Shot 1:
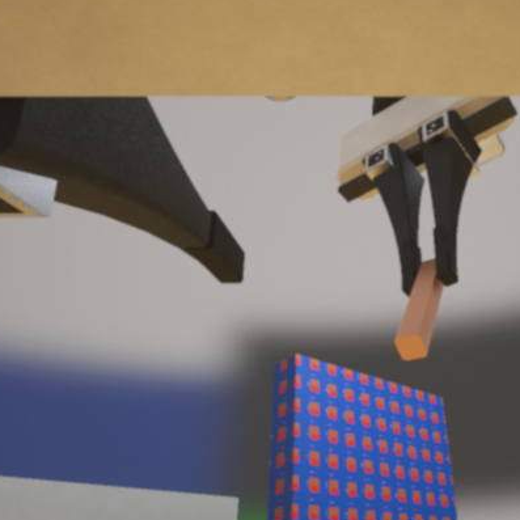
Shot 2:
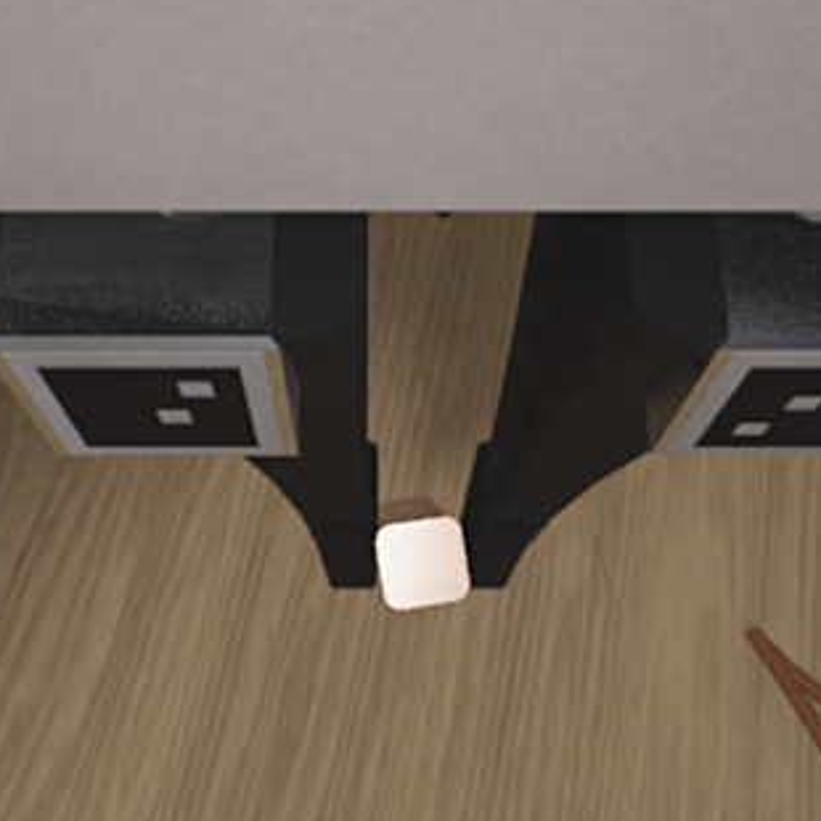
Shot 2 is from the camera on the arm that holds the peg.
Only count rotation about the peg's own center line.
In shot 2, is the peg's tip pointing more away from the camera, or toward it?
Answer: Away
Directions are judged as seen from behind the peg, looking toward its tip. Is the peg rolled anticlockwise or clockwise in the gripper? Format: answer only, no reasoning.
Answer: Anticlockwise
